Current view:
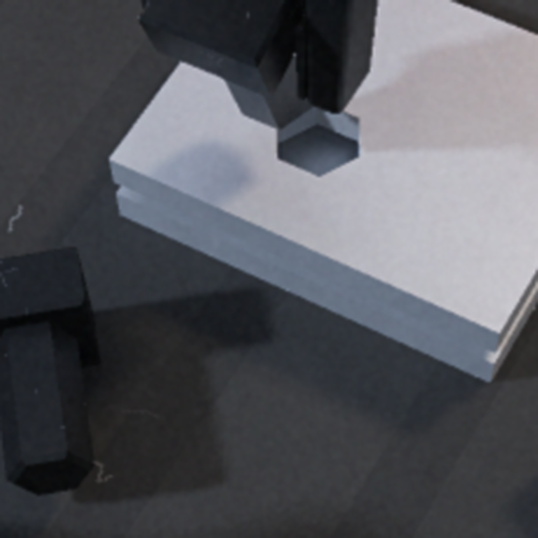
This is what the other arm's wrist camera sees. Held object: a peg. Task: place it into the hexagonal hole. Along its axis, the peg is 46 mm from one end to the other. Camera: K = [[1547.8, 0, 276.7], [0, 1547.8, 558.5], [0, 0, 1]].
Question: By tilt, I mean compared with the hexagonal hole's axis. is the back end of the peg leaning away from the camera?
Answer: no
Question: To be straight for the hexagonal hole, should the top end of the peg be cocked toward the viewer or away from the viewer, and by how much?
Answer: Away from the viewer, 16°
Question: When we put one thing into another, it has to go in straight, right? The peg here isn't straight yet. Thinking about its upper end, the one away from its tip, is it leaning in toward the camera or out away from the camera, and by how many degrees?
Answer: In toward the camera, 16 degrees.
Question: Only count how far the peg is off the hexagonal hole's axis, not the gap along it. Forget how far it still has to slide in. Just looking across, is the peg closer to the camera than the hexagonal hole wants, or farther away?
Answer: farther away
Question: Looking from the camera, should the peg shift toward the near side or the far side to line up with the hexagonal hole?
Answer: Near side
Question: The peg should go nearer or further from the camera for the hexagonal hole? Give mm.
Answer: Nearer, 2 mm.
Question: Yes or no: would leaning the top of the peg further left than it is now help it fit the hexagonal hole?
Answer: no
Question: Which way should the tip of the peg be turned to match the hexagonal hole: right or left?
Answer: Left
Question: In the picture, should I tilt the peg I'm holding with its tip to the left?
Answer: Yes
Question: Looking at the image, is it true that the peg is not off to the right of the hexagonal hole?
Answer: Yes
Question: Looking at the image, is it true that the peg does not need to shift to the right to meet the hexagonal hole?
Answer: No
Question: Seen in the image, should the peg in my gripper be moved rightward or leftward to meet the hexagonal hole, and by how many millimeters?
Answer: Rightward, 8 mm
